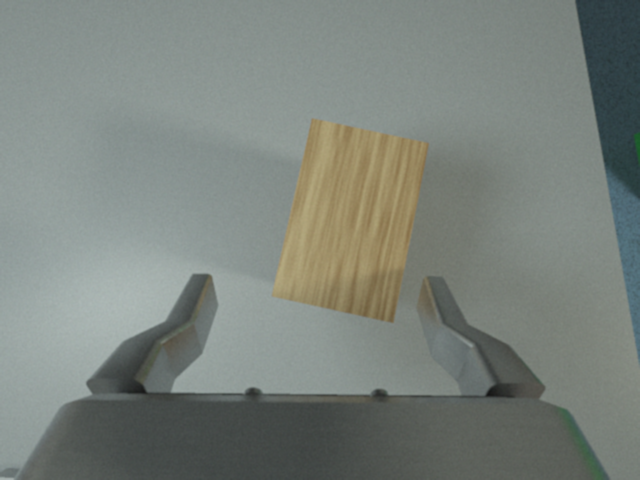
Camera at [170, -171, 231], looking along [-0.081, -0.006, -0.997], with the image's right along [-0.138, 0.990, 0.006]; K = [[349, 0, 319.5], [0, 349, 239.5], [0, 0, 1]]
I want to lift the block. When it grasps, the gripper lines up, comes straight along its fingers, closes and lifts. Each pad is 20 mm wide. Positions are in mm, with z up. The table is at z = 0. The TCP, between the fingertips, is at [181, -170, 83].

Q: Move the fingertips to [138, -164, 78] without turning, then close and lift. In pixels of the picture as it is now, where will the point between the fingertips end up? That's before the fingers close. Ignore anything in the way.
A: [344, 197]

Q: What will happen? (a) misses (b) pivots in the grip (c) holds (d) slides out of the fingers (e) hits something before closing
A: c
